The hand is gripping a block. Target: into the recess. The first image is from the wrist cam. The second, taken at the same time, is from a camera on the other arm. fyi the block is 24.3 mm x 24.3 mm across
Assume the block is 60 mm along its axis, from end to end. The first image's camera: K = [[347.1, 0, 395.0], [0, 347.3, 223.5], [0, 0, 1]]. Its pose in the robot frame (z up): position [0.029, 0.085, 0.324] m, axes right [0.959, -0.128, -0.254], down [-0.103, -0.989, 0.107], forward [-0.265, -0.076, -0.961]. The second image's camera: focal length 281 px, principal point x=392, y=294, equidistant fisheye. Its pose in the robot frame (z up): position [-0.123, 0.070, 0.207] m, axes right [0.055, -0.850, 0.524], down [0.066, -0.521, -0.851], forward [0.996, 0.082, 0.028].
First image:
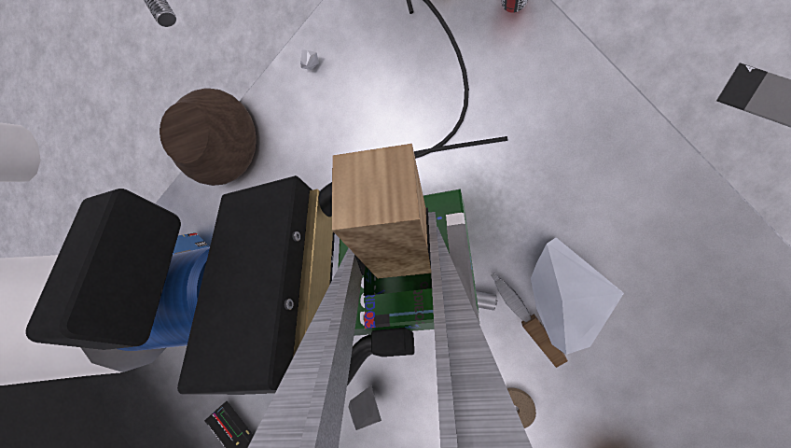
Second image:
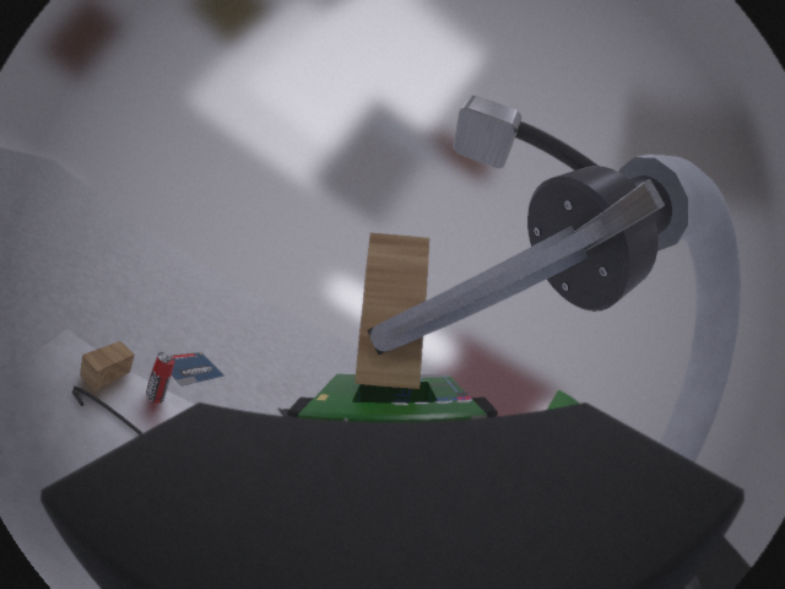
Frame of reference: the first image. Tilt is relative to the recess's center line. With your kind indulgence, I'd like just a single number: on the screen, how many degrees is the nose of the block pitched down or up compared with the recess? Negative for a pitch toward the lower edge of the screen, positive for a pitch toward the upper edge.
+5°
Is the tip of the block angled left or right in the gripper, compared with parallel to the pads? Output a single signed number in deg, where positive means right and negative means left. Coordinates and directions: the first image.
0
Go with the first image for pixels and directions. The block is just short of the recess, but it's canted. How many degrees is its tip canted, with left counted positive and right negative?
+7°
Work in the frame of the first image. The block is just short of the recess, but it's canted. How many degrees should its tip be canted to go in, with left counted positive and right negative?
-7°
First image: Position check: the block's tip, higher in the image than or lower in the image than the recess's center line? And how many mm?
3.3 mm higher
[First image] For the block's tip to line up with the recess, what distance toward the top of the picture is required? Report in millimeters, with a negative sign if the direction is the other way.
-3.3
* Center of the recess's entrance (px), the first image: x=396, y=258
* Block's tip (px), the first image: x=403, y=248
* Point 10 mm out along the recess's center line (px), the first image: x=389, y=250
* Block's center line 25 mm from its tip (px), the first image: x=393, y=228
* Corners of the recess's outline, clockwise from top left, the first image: x=364, y=232, x=427, y=222, x=432, y=288, x=363, y=296
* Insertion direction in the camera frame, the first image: [0.28, 0.43, 0.86]
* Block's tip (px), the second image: x=387, y=382
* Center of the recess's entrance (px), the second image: x=394, y=391
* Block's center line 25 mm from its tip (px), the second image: x=392, y=323
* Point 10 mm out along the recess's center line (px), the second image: x=394, y=367
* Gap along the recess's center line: 2.6 mm
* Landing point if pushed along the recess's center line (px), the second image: x=387, y=388
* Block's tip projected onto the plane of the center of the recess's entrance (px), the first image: x=405, y=250
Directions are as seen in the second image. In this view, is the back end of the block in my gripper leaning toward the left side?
No
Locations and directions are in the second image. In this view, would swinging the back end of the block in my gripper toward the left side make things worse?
No
